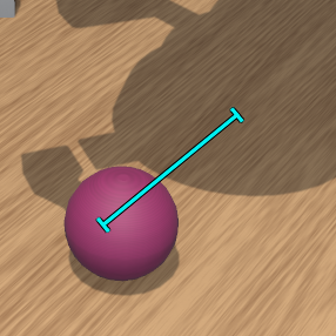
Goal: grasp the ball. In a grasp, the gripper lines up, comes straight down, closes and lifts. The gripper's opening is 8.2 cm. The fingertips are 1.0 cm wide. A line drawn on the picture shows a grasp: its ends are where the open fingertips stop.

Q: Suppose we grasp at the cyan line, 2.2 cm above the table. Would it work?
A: No
